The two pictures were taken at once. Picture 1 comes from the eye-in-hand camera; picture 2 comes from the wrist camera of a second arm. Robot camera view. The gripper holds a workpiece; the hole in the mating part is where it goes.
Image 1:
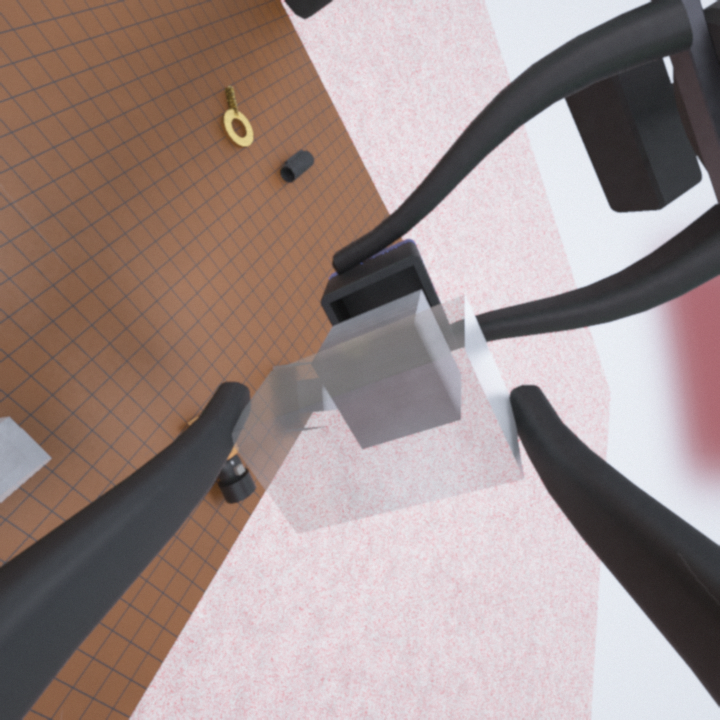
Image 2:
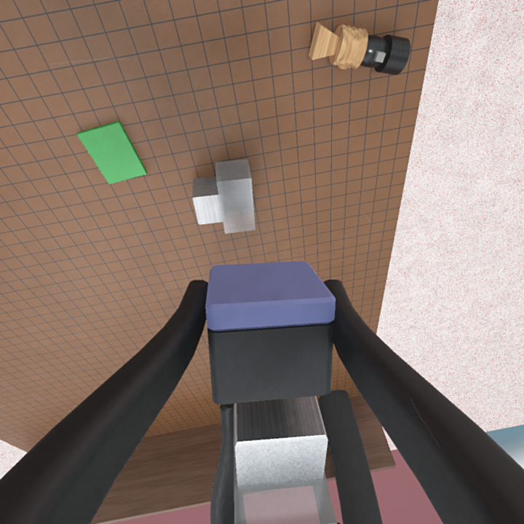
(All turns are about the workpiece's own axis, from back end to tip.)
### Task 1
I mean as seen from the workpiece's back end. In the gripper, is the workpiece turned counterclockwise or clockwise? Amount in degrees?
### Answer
counterclockwise, 27°

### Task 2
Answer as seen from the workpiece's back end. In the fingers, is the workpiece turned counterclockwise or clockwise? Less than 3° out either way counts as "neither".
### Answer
counterclockwise

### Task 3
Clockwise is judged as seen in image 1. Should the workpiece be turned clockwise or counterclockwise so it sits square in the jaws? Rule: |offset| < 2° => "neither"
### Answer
clockwise

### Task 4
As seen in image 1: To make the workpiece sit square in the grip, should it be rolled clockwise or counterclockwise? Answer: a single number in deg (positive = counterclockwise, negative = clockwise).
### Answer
-27
